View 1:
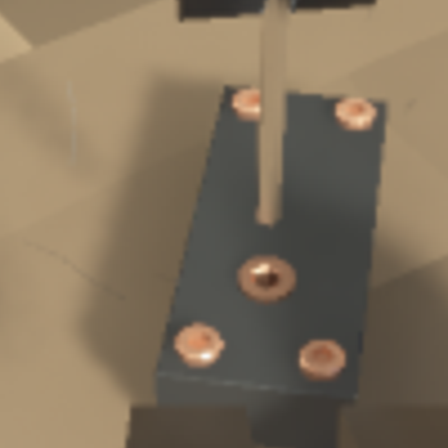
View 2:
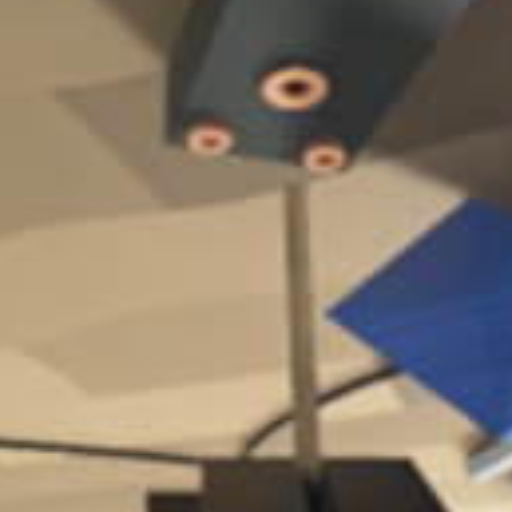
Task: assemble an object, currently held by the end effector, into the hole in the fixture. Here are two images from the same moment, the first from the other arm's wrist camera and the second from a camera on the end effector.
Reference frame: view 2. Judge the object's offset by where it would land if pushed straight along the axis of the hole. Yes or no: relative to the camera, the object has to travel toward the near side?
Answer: Yes

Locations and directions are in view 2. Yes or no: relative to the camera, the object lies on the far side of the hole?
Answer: Yes
